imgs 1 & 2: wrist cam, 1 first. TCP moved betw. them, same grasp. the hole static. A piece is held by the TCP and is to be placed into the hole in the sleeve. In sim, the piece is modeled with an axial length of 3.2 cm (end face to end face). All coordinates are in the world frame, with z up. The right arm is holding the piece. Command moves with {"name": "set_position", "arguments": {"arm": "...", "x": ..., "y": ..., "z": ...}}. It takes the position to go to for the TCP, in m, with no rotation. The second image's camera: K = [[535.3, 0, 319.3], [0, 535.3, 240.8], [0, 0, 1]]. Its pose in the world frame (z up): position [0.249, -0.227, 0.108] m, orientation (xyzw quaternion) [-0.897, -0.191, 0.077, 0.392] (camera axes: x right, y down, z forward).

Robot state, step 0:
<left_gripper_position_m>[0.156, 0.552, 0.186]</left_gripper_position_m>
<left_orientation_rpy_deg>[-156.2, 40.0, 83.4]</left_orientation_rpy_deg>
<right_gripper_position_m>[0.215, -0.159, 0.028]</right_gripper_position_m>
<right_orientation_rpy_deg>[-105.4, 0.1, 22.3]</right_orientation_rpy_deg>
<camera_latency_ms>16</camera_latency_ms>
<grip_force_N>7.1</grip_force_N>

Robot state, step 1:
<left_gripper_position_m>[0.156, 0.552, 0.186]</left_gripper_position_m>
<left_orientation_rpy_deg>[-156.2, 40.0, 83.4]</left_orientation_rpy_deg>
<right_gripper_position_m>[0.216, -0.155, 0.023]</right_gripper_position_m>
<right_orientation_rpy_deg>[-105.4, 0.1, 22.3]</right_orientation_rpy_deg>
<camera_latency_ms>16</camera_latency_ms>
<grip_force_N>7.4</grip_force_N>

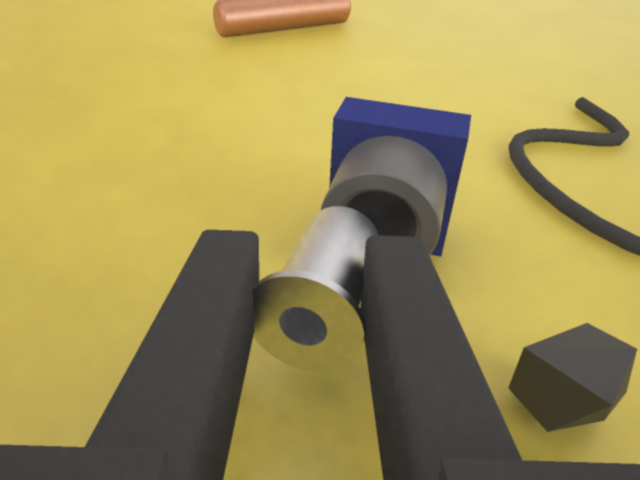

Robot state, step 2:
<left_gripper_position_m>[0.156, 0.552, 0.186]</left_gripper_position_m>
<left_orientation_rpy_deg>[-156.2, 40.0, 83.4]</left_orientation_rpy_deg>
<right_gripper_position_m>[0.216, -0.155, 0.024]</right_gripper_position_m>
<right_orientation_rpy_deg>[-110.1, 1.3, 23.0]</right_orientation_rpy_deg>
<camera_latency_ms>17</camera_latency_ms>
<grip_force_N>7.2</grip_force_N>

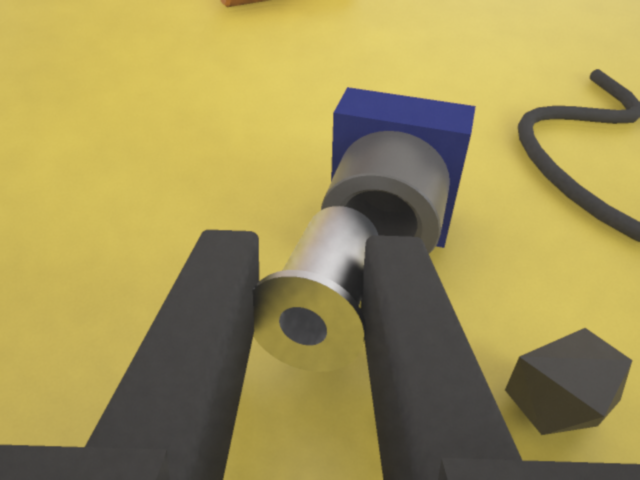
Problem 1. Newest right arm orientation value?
[-110.1, 1.3, 23.0]

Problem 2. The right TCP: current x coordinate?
0.216
